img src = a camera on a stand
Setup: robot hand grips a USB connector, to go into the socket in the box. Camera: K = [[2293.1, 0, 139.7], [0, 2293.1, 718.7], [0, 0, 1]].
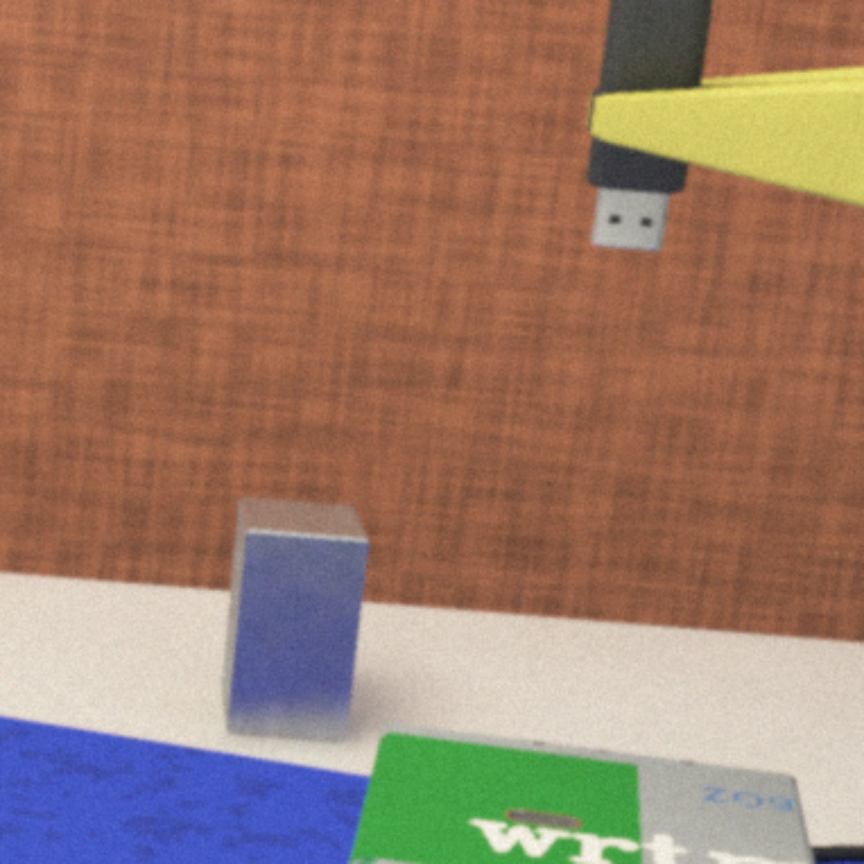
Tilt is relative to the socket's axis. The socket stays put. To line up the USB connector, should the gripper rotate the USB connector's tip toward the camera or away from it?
Rotate the tip 5° toward the camera.

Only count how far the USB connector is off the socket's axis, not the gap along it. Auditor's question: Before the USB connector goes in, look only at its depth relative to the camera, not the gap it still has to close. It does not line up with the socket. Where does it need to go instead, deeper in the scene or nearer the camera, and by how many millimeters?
Deeper in the scene, 1.6 mm
